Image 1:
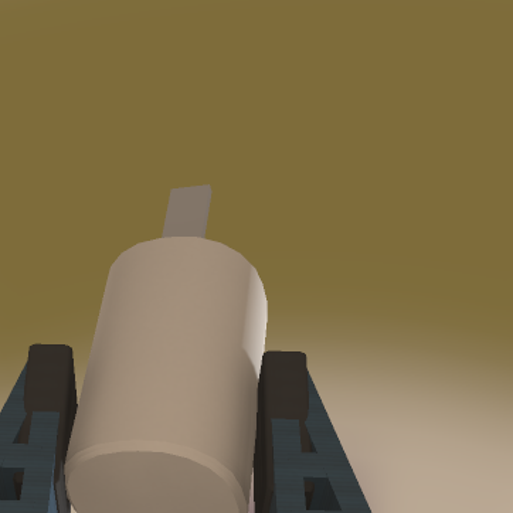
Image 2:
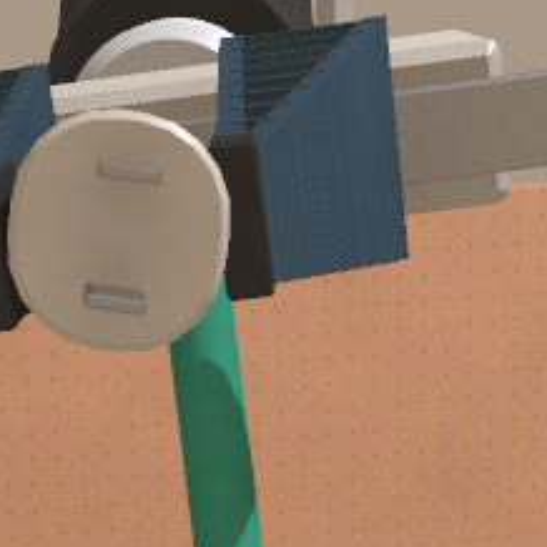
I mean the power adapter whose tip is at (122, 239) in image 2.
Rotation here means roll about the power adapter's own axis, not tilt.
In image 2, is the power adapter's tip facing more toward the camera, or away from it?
toward
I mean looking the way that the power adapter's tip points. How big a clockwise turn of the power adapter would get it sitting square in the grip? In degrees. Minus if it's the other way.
15
